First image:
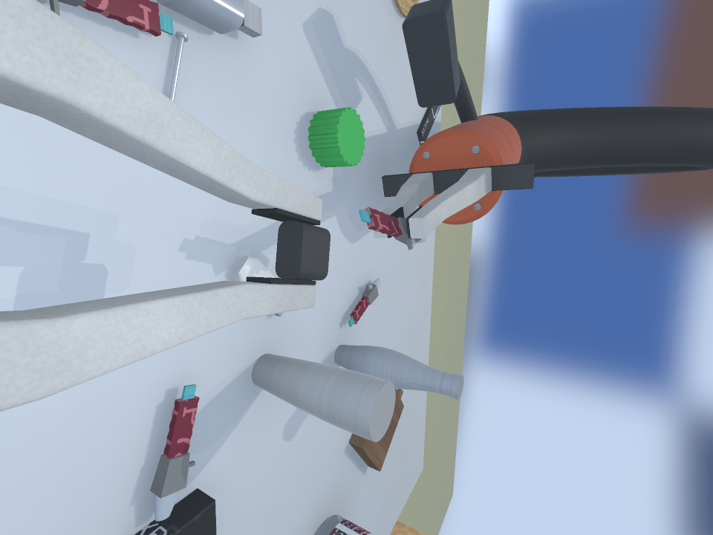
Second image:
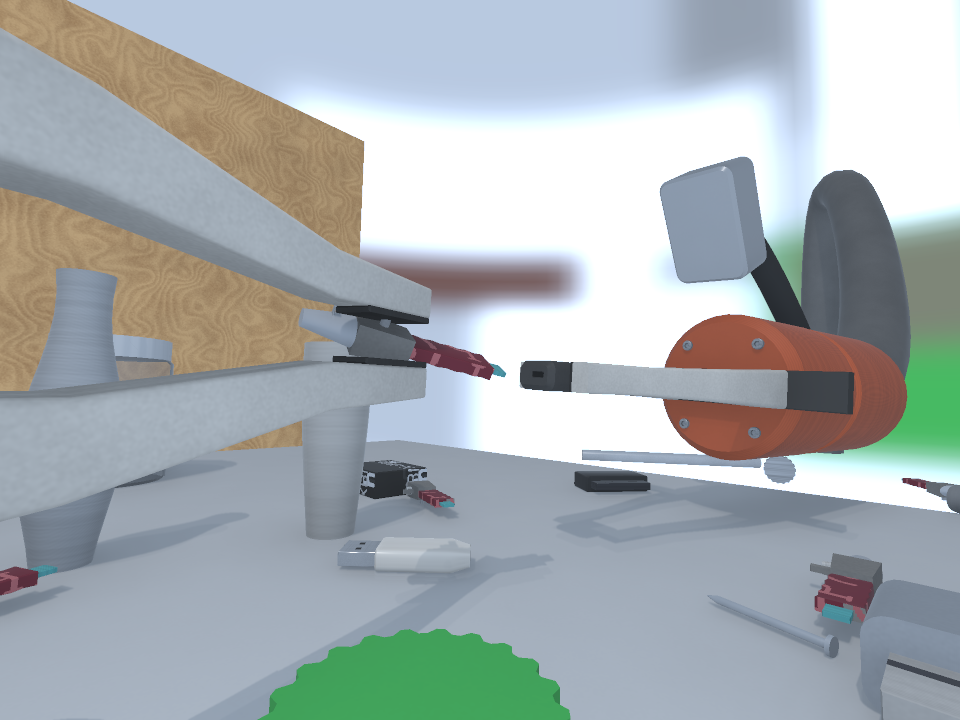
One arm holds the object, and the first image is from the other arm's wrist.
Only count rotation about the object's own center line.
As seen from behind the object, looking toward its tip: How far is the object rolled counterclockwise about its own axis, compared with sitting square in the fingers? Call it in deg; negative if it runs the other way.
-25.1
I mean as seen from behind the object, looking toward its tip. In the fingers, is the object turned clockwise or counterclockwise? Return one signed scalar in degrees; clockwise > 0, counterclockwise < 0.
25.1
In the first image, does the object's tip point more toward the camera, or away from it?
toward
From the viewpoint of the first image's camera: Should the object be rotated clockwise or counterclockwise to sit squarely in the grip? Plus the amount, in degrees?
clockwise, 25.1°
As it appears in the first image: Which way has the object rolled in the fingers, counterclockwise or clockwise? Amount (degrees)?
counterclockwise, 25.1°
